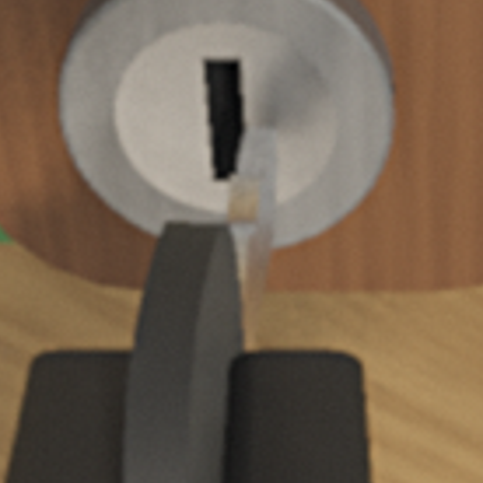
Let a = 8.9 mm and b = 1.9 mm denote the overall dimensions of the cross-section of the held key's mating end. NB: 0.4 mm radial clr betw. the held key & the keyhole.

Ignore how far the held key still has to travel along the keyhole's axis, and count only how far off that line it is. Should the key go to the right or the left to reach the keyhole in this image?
The left
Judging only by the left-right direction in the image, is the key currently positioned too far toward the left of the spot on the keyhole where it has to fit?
No
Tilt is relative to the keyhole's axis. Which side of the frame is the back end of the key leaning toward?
Left
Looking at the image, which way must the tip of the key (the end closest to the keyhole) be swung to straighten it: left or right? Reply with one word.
left
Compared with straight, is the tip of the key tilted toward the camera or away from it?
The tip is tilted 8° away from the camera.
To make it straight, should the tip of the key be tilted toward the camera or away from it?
The tip should be tilted 8° toward the camera.
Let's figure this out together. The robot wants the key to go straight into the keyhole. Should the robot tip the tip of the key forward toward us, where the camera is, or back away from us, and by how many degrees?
Forward toward us, 8 degrees.
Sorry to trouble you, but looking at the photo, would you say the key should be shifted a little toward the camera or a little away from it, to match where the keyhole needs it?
toward
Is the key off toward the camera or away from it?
away
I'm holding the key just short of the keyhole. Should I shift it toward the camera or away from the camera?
I should shift it toward the camera.
